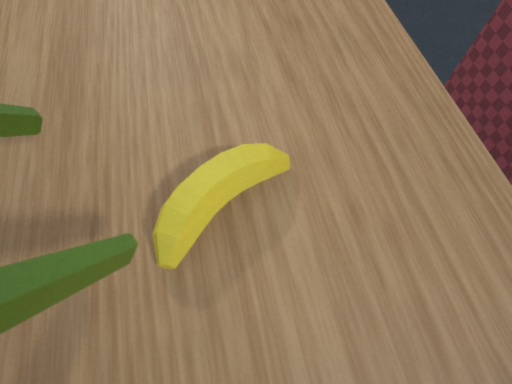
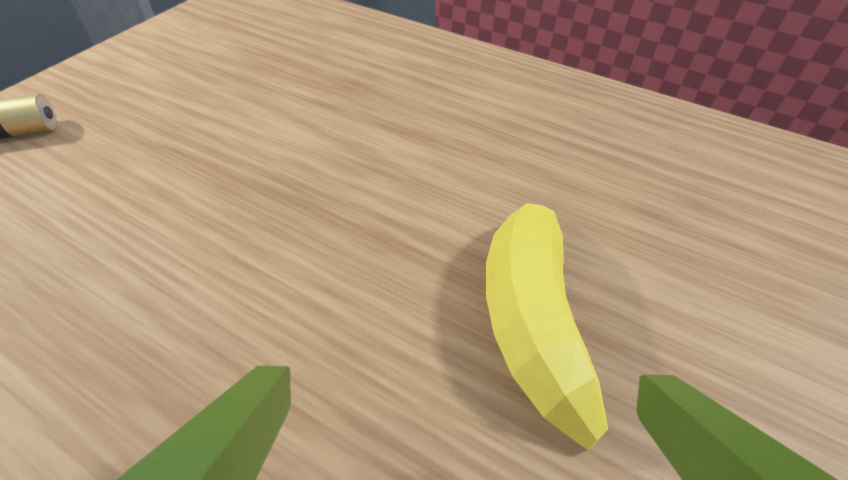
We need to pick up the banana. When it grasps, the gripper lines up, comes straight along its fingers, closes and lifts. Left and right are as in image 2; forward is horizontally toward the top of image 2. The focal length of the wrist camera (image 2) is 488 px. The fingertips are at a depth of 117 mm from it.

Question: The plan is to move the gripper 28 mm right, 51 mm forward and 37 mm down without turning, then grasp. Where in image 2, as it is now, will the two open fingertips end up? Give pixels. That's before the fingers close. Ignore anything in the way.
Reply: (411, 294) and (639, 299)

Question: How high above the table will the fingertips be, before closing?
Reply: 10 mm

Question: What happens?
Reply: It's held firmly, and lifts cleanly.

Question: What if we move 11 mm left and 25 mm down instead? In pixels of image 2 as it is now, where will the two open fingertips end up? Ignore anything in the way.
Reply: (269, 422) and (567, 430)

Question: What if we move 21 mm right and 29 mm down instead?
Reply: (384, 429) and (677, 436)

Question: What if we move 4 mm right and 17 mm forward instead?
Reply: (319, 323) and (636, 330)

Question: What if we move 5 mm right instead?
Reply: (311, 385) and (658, 393)

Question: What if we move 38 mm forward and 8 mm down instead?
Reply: (318, 274) and (593, 280)
